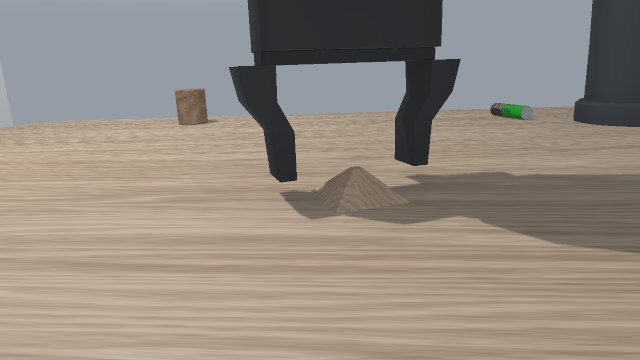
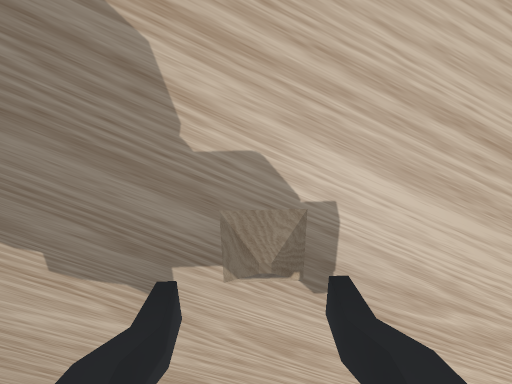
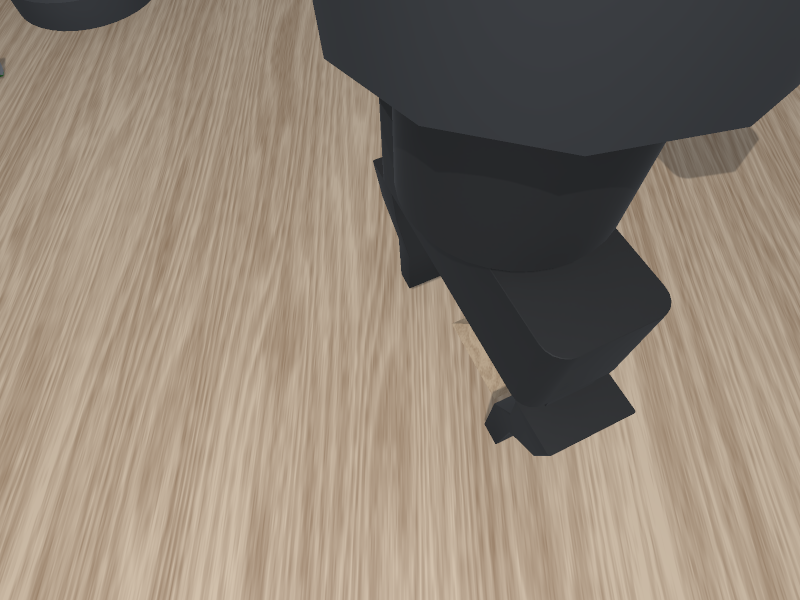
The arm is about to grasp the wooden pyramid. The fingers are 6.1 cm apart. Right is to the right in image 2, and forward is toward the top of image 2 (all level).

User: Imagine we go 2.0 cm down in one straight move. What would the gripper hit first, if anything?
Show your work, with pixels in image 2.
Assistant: Path of the gripper's tip: (253, 298) to (252, 269)
Height above the table: 0.9 cm to -1.0 cm
After 1.0 cm, a finger hits the table at (323, 262).
Answer: The table
